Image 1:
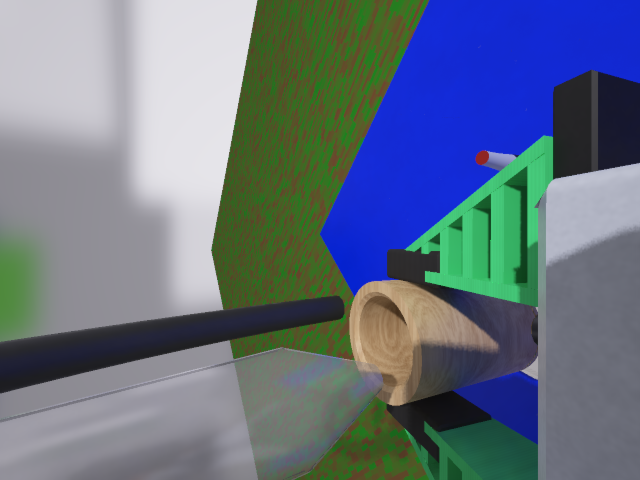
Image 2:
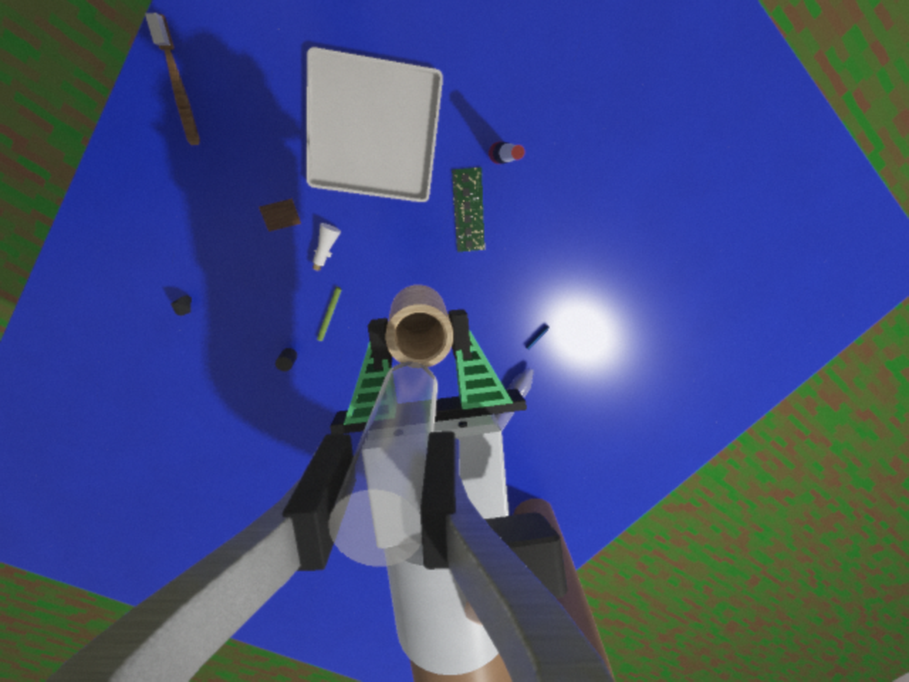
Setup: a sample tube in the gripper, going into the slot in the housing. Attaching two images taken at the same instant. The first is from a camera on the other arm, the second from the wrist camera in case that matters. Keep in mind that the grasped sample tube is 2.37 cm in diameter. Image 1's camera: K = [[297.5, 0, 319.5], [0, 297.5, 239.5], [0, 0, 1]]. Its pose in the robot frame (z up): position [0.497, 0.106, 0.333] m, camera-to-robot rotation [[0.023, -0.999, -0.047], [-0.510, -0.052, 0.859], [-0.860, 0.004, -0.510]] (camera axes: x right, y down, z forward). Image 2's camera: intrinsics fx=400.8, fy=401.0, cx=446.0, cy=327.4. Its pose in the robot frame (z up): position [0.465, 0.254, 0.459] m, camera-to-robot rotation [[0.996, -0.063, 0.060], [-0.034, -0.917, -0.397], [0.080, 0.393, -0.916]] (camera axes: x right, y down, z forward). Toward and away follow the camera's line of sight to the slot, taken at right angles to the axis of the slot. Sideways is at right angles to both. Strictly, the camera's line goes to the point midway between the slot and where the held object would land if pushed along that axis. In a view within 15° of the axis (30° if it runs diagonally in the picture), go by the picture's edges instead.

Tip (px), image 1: [375, 376]
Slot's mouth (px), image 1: [379, 340]
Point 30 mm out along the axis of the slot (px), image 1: [280, 356]
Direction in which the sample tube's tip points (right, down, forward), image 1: [0.91, -0.09, 0.41]
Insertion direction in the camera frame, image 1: [0.91, 0.01, 0.42]
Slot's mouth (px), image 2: [419, 337]
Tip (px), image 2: [415, 367]
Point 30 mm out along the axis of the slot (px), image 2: [421, 359]
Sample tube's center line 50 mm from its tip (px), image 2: [402, 420]
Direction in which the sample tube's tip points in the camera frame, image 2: [0.02, -0.30, 0.95]
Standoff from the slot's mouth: 0.98 cm
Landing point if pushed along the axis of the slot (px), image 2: [415, 360]
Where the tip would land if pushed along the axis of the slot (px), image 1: [407, 369]
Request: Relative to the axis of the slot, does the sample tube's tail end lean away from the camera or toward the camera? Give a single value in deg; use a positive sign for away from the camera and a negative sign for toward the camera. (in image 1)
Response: 3
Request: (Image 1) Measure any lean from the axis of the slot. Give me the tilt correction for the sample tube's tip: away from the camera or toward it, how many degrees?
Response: Away from the camera, 3°
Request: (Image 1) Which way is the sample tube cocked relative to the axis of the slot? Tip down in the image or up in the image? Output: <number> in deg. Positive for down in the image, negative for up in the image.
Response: -5
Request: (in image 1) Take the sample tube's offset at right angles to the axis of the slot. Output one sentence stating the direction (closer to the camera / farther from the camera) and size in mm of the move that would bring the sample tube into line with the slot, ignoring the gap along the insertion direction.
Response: Move it 9.3 mm farther from the camera.
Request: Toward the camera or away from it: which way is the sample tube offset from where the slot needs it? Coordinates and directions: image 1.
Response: Toward
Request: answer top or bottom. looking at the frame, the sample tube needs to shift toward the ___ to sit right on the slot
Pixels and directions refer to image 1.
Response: top
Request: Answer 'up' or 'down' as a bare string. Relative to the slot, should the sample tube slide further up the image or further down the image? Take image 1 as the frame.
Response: up
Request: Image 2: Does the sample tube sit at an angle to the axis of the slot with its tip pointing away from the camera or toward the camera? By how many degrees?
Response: 0°
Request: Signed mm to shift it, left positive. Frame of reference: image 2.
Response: -2.9 mm
